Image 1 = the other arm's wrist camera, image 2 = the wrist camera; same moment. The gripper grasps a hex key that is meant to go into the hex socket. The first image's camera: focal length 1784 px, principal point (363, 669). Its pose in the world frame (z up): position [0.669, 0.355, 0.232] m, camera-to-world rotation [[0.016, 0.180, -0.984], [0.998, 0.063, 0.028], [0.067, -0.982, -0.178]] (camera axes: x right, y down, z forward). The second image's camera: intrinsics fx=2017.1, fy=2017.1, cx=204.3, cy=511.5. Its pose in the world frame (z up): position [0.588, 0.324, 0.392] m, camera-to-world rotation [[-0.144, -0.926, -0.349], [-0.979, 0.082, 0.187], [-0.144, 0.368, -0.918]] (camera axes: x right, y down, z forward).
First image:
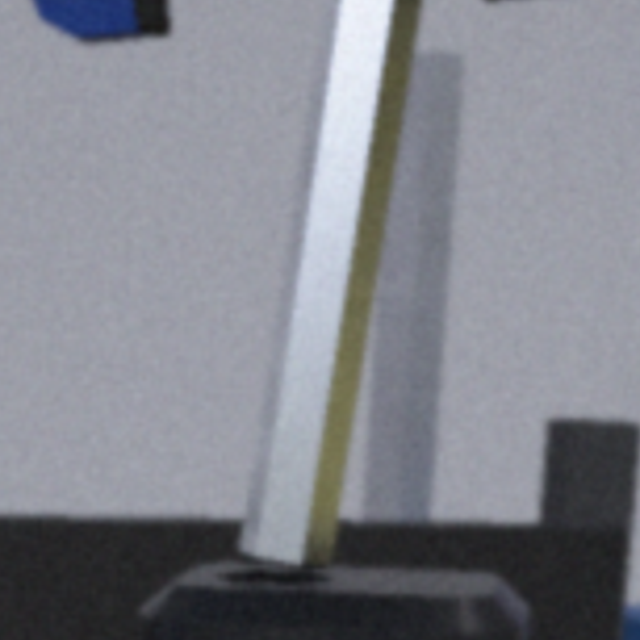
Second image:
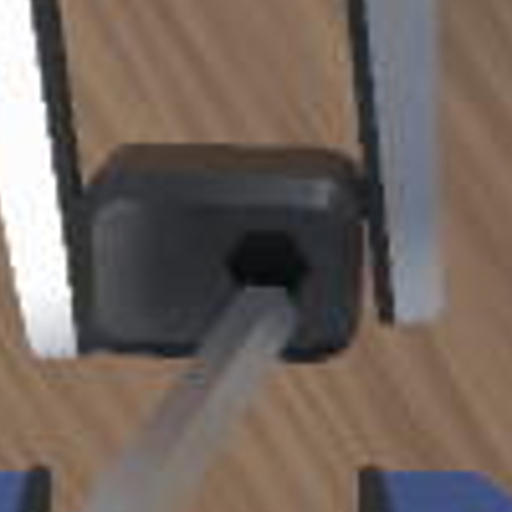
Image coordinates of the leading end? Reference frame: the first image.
(284, 562)
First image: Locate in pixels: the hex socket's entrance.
(273, 577)
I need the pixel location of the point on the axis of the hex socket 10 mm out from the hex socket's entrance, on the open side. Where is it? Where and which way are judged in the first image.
(275, 435)
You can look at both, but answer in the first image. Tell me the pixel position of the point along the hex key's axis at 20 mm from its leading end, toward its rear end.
(327, 288)
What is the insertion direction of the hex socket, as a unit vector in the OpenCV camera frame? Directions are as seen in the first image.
[-0.02, 0.98, 0.18]
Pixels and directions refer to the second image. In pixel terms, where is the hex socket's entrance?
(266, 272)
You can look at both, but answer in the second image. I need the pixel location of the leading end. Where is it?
(265, 315)
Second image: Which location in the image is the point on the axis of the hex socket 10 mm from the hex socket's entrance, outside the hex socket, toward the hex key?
(258, 301)
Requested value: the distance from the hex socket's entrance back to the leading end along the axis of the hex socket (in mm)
0.6
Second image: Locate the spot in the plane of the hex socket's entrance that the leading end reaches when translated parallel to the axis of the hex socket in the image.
(265, 314)
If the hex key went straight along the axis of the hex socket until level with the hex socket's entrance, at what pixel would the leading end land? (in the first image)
(283, 570)
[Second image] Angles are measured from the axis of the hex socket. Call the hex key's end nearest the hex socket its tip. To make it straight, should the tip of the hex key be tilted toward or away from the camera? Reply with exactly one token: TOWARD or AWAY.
AWAY
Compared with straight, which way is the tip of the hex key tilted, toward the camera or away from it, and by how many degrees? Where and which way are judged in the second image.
Toward the camera, 4°
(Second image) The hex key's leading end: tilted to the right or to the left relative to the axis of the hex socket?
right
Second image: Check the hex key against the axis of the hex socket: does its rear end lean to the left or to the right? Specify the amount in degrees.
7° left
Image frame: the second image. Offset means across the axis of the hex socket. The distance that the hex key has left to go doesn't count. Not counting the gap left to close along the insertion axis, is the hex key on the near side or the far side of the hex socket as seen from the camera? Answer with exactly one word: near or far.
far
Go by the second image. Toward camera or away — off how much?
3.8 mm away from the camera.
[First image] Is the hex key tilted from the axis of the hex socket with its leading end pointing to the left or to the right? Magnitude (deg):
8° left
